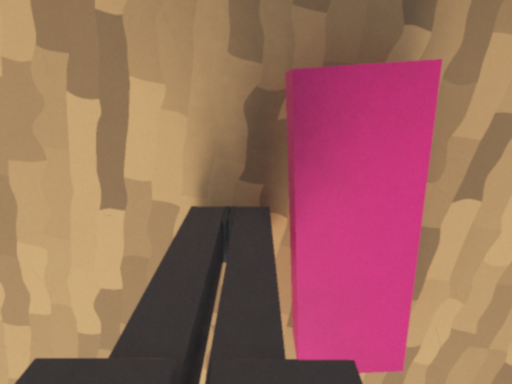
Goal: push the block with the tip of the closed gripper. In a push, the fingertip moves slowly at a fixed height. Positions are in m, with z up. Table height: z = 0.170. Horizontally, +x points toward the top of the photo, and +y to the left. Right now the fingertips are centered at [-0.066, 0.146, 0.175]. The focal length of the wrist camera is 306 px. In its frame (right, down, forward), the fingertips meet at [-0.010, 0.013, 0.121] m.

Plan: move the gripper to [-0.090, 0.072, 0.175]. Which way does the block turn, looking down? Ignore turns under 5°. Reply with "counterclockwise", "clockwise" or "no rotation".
counterclockwise
